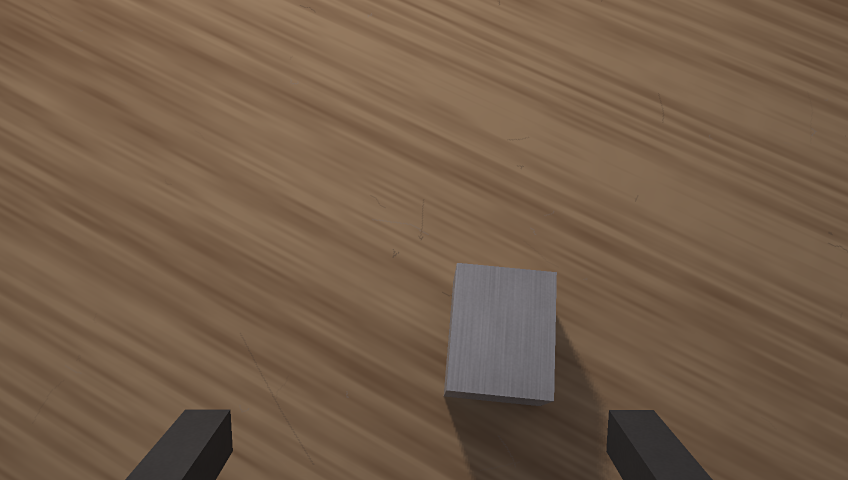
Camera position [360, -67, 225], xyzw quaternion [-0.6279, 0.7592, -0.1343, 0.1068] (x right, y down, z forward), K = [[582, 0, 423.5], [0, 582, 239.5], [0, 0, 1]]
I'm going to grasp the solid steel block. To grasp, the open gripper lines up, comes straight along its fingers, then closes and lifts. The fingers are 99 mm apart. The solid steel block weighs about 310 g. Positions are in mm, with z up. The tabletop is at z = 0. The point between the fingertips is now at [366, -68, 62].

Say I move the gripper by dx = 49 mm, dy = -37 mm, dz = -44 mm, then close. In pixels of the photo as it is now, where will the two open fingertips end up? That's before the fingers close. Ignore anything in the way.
[360, 275] and [628, 276]

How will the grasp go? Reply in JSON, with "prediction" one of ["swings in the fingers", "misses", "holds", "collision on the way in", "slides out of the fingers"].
{"prediction": "holds"}

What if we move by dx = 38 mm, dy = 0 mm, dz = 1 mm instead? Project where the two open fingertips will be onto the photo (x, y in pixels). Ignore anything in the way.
[221, 289] and [568, 289]

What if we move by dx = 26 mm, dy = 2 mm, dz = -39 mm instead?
[255, 355] and [543, 355]
